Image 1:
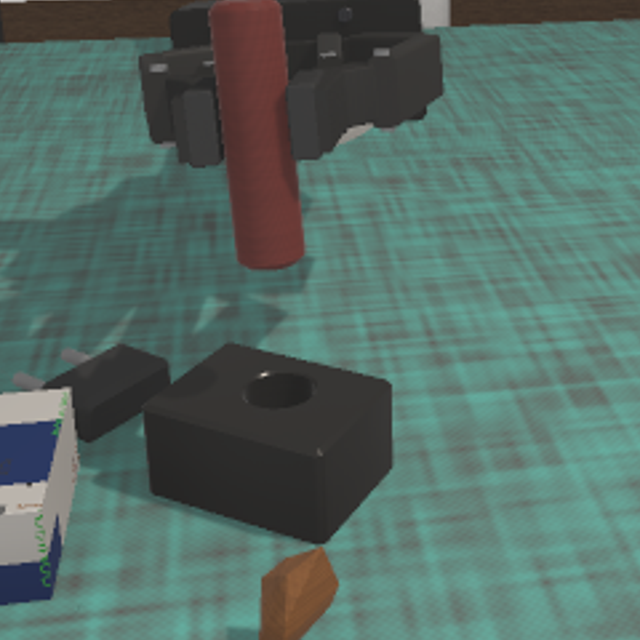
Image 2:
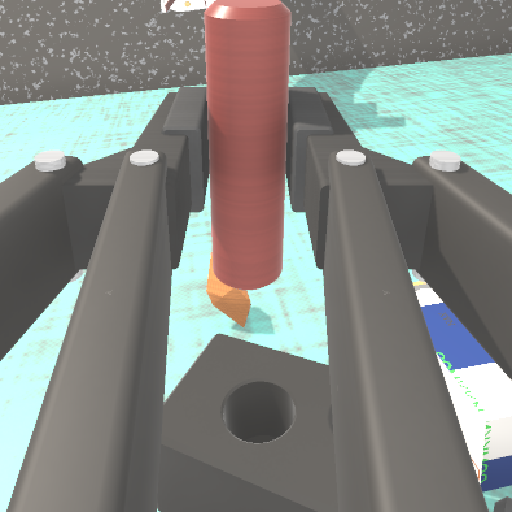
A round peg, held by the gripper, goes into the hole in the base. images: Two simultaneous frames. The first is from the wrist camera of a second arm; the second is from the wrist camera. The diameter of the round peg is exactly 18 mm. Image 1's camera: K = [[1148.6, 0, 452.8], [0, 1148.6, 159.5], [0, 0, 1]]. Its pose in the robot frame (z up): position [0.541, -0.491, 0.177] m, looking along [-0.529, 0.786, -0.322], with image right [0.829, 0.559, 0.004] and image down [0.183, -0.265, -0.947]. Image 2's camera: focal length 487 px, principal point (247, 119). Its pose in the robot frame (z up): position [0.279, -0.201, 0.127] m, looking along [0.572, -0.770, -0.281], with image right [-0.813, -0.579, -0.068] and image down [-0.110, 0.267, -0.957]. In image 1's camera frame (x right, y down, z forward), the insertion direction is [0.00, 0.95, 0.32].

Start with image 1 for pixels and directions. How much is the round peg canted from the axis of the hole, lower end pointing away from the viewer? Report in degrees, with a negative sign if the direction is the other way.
-6

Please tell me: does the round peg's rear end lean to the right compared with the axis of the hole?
No

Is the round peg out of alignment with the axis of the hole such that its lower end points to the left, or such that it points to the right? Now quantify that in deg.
3° right

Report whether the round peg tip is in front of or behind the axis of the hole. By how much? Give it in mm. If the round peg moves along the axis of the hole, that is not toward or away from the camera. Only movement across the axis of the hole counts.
4.4 mm in front

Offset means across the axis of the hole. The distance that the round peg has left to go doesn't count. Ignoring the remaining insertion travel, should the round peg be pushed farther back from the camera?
Yes.

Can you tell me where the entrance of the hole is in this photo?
(279, 388)

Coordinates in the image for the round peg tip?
(272, 262)

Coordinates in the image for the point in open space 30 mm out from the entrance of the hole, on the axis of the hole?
(274, 290)

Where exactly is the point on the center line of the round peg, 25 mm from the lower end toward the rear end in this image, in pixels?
(262, 170)

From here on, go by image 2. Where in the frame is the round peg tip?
(247, 271)

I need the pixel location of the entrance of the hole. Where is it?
(258, 408)

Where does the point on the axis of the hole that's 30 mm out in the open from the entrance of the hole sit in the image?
(251, 315)

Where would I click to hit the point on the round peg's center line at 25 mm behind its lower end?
(247, 187)

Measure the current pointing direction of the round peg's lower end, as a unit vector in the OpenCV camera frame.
[0.00, 0.93, 0.38]

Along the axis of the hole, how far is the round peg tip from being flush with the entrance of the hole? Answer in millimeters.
40.1 mm

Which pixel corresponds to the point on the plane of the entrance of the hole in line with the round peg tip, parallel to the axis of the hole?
(257, 395)

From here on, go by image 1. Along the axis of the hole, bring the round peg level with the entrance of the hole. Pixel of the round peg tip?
(278, 397)
